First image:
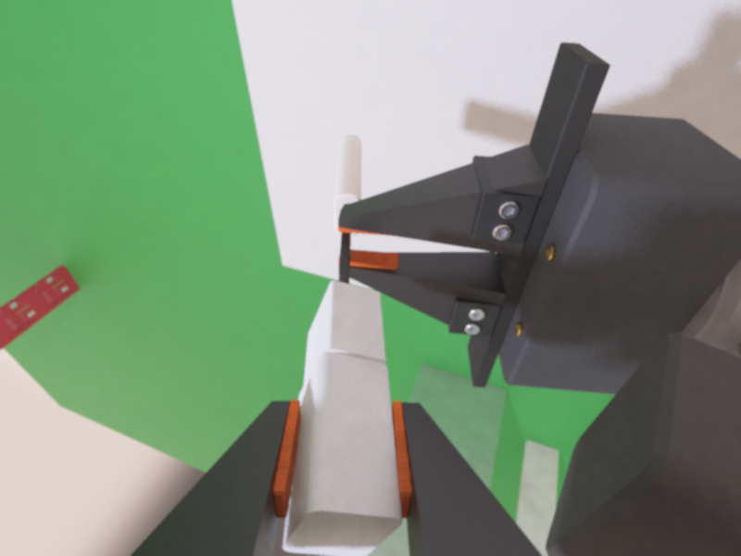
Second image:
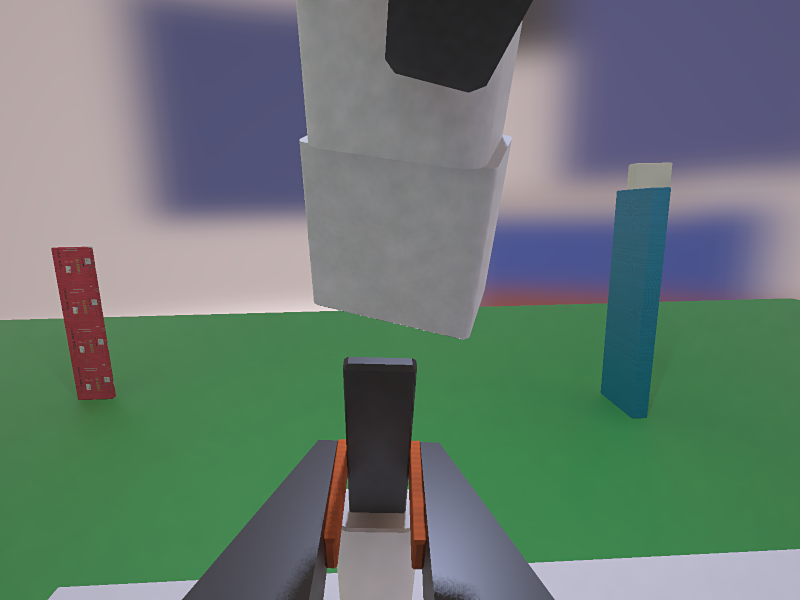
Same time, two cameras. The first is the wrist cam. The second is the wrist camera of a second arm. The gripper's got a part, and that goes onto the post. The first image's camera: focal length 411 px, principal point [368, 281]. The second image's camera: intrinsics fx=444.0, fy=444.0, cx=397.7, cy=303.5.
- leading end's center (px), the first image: [342, 314]
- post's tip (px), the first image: [343, 291]
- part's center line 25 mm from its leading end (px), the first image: [341, 387]
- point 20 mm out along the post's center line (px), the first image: [341, 338]
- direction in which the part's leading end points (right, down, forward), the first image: [-0.04, -0.66, 0.75]
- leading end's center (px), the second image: [401, 296]
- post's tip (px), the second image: [380, 360]
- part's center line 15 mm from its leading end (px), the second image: [406, 205]
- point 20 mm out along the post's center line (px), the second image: [382, 258]
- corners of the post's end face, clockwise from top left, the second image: [347, 356], [412, 357], [413, 365], [346, 363]
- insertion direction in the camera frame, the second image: [-0.04, 0.83, 0.56]
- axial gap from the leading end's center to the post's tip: 13.6 mm
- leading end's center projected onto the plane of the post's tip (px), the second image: [398, 362]
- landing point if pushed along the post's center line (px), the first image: [344, 283]
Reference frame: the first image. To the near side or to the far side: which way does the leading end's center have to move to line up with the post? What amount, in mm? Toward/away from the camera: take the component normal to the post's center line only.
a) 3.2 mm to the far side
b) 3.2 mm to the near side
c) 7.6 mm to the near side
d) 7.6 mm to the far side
a
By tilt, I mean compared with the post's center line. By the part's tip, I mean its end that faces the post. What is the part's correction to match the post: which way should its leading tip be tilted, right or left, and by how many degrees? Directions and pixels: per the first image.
Right, 2 degrees
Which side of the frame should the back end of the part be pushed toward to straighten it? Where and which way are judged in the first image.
Left
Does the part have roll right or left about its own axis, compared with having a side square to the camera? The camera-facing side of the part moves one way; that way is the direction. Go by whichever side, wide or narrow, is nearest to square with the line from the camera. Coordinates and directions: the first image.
right
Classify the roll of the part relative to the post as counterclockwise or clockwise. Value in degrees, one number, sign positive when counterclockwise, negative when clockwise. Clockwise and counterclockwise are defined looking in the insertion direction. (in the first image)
-19
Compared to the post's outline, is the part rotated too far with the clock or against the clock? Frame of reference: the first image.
with
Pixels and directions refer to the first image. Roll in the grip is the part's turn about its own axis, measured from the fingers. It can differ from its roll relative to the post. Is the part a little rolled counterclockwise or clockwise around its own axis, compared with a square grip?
clockwise
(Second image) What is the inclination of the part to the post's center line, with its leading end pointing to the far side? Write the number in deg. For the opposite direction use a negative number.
2
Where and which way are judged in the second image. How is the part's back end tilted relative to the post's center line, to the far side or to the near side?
near side
